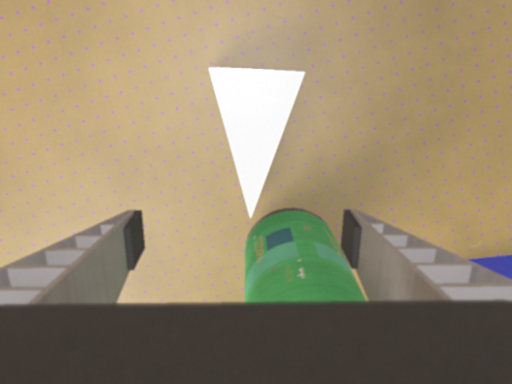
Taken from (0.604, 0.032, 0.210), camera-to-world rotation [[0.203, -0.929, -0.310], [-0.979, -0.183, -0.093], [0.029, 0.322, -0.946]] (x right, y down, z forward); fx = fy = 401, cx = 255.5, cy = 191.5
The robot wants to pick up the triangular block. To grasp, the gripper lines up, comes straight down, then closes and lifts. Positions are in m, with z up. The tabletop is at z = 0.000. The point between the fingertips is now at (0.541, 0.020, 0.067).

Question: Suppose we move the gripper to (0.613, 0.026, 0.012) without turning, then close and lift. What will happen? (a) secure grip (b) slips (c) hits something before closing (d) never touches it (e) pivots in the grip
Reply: d

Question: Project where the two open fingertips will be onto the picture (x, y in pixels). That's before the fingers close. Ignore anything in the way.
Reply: (177, 36) and (343, 38)

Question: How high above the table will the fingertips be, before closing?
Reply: 0.012 m
